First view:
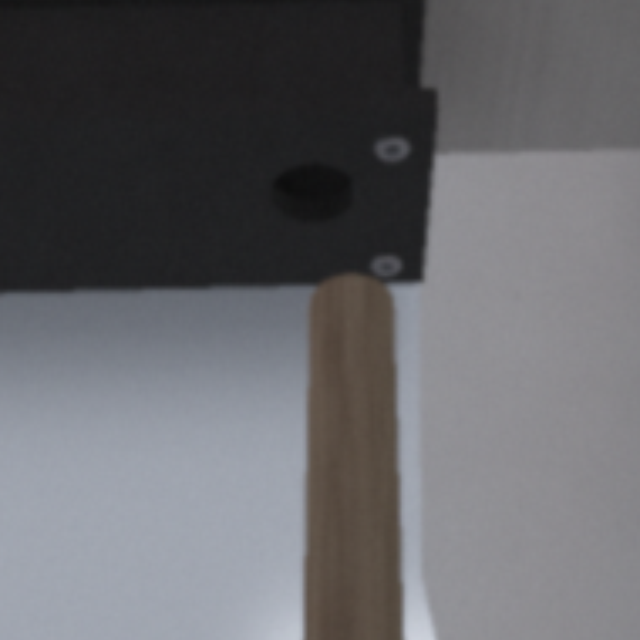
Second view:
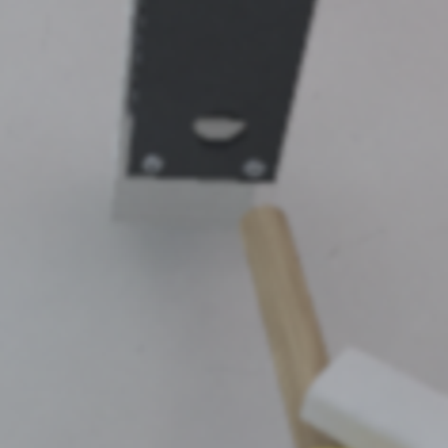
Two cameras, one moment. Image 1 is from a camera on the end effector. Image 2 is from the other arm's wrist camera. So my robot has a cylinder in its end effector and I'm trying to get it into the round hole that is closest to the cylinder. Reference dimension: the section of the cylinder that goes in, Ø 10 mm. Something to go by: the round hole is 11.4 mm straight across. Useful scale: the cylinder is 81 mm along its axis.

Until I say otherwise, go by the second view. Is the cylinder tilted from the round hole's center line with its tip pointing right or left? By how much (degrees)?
6 degrees left
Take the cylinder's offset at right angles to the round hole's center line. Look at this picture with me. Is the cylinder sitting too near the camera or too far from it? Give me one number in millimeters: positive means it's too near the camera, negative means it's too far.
-5.7 mm
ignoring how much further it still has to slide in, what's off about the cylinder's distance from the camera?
it's too far
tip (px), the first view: [351, 305]
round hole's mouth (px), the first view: [313, 193]
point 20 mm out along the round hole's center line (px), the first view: [316, 318]
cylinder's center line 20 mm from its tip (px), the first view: [352, 441]
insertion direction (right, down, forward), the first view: [-0.03, -0.85, 0.52]
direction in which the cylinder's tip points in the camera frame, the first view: [0.01, -0.79, 0.61]
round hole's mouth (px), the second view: [220, 130]
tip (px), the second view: [262, 223]
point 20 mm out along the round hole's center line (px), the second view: [224, 192]
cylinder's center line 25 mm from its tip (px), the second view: [287, 311]
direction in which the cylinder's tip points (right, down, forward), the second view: [0.01, -0.70, 0.71]
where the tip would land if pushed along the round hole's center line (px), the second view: [254, 145]
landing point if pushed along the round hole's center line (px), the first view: [344, 149]
